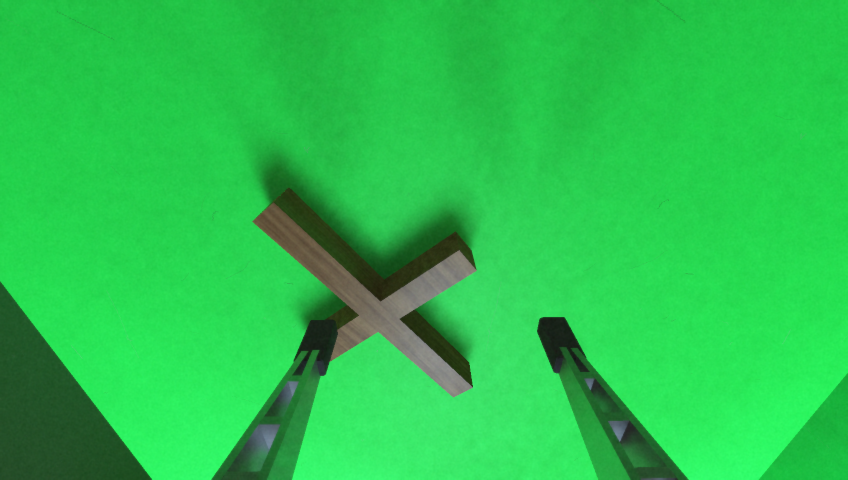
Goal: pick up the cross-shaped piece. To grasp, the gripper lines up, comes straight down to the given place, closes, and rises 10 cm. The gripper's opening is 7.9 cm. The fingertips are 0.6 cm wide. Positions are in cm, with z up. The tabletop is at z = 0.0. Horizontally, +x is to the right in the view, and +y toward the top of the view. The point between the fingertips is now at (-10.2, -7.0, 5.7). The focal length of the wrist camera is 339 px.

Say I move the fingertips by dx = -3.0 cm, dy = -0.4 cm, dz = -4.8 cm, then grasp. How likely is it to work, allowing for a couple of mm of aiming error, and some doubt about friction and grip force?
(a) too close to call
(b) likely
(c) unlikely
c

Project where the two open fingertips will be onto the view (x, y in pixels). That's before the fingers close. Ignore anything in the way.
(300, 268) and (451, 266)

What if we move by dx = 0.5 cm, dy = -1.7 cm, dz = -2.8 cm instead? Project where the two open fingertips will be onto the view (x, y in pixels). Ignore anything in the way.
(364, 312) and (525, 310)

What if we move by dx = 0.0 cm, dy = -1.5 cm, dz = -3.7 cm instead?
(356, 298) and (511, 296)

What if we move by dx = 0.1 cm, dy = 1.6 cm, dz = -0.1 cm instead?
(335, 293) and (547, 290)
